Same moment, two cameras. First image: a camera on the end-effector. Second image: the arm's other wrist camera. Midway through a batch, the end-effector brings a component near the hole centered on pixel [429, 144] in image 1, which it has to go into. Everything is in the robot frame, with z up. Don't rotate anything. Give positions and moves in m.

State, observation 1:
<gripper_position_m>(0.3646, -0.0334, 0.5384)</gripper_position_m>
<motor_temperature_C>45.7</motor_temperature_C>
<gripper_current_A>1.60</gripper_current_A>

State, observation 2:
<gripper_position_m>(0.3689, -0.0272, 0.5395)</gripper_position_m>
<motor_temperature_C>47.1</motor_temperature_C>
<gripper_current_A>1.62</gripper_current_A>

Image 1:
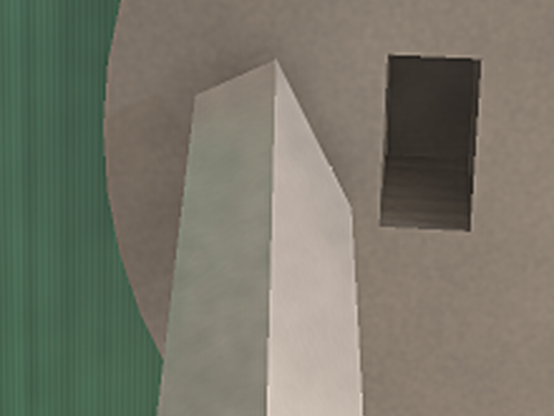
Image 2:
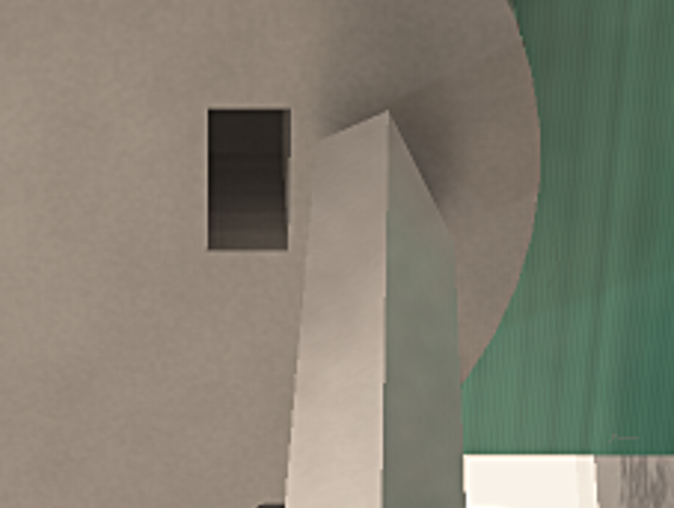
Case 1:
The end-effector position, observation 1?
(0.3646, -0.0334, 0.5384)
